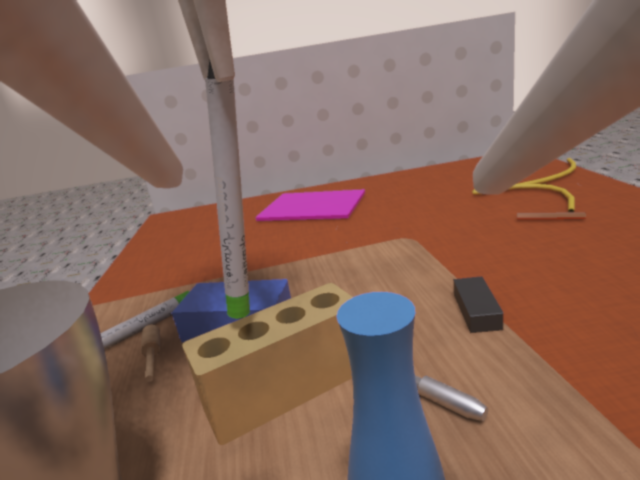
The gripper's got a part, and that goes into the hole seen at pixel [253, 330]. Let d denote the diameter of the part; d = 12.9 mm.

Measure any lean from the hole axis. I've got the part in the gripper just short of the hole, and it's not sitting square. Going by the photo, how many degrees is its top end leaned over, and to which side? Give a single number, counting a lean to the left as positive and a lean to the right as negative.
-8°
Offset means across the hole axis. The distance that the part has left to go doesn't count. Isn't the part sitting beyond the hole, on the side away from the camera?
Yes
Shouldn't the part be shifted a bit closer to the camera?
Yes
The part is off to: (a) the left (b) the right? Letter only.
a
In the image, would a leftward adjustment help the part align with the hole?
No
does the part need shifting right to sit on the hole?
yes
